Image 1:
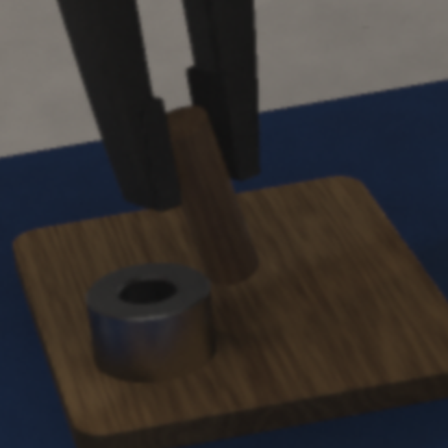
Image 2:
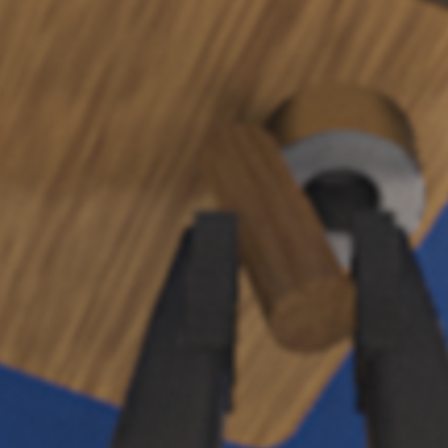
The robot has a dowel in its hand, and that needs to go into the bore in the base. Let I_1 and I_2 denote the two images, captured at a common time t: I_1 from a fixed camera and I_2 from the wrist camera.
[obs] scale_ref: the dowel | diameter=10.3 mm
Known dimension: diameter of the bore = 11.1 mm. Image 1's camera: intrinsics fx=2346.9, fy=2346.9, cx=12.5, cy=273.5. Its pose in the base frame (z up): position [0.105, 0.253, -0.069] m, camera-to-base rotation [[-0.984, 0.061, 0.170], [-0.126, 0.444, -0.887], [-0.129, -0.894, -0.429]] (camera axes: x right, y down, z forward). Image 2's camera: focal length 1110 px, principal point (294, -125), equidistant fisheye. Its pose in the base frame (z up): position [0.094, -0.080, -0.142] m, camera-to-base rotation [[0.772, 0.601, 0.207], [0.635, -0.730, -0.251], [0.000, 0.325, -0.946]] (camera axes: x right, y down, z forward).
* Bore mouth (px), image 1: (147, 289)
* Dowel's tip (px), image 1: (233, 268)
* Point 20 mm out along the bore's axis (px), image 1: (136, 194)
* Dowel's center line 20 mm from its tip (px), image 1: (202, 186)
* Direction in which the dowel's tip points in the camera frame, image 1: [0.33, 0.76, 0.56]
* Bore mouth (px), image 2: (339, 204)
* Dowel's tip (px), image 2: (239, 158)
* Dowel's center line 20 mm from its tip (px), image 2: (279, 242)
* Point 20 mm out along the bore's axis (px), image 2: (345, 297)
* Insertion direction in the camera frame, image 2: [0.00, -0.33, 0.95]
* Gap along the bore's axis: 3 mm
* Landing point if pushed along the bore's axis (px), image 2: (240, 146)
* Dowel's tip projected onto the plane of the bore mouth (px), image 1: (234, 281)

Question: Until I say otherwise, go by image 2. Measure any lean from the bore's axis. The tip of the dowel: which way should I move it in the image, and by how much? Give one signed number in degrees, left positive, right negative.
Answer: -16°

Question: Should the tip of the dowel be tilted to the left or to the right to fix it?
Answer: The tip should be tilted to the right.

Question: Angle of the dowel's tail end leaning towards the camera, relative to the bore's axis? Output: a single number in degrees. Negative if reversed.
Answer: 3

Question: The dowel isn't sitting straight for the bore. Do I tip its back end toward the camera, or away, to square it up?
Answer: Away

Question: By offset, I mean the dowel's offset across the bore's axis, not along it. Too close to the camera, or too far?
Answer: Too close.
